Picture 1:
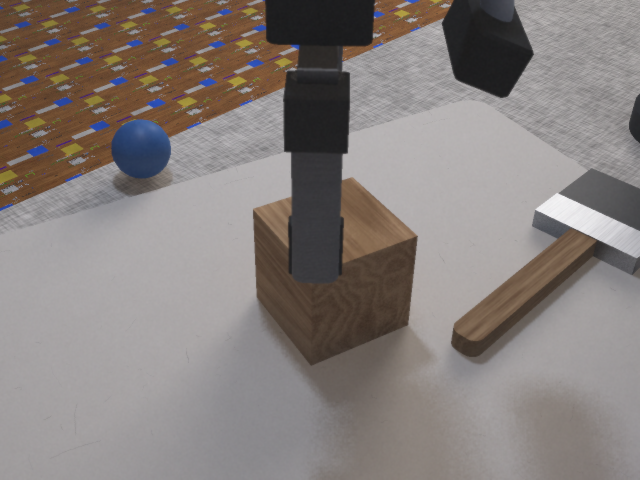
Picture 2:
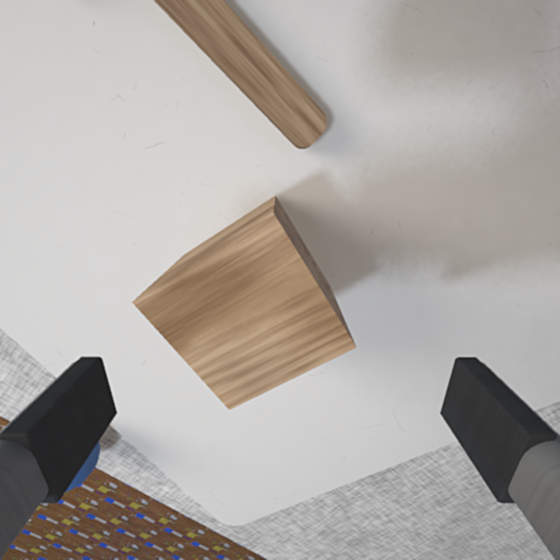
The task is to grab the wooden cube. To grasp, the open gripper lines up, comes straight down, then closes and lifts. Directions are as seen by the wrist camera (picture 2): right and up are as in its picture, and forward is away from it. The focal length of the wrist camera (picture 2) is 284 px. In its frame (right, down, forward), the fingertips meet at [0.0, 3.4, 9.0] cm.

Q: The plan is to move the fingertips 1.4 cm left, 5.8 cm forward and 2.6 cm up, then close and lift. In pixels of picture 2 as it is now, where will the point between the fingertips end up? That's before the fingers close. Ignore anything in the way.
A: [253, 294]

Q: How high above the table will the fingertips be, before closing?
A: 2.3 cm

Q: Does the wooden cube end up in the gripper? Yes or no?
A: Yes
